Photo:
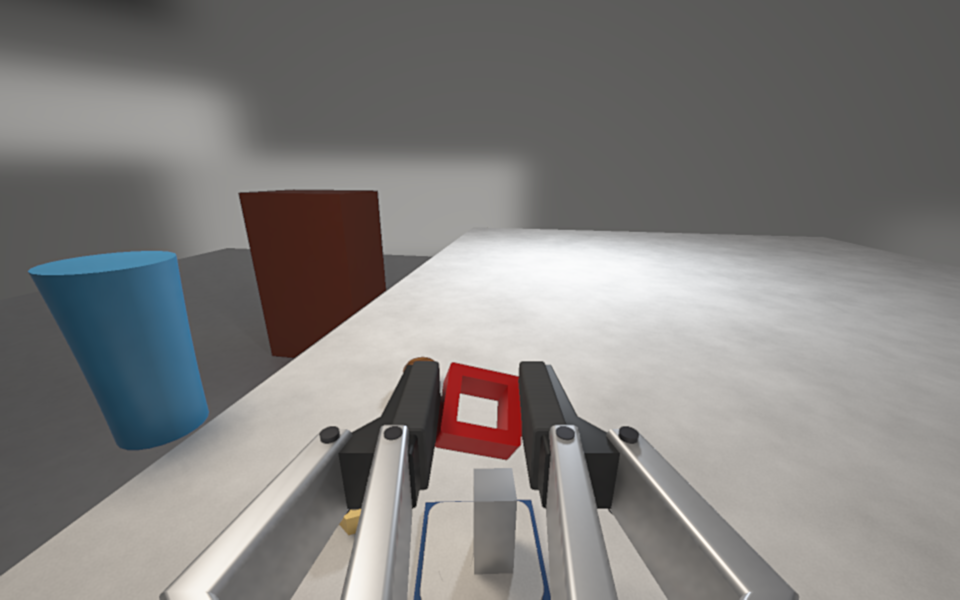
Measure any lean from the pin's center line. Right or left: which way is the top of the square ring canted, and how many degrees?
Right, 16 degrees
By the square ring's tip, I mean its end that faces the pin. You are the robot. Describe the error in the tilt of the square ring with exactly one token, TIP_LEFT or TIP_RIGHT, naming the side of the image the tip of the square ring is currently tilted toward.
TIP_LEFT
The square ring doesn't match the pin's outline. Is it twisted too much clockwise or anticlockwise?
clockwise
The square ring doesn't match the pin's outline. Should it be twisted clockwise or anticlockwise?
anticlockwise
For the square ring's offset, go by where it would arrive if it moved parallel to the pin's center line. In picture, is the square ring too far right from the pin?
No
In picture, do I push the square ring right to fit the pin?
Yes
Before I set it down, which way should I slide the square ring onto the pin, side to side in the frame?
Right
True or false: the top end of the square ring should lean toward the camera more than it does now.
False
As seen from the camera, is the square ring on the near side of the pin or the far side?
near
